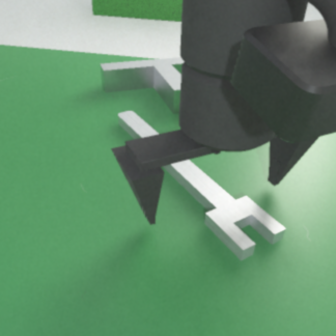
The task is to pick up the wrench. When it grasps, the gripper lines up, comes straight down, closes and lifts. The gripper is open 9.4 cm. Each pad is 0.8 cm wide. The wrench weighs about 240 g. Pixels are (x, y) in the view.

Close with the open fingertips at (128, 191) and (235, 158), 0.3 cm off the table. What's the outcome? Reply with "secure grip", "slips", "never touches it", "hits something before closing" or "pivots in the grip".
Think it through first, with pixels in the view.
Way in: clear.
The fingers overlap it by 0.6 cm from their tips.
Width at the pads: 1.5 cm
Once gripped, the pads press on it head-on.
Weight: about 240 g
Center of mass: (184, 171), 0.1 cm horizontally from the middle of where it's gripped
The pads can hold that.
Answer: secure grip
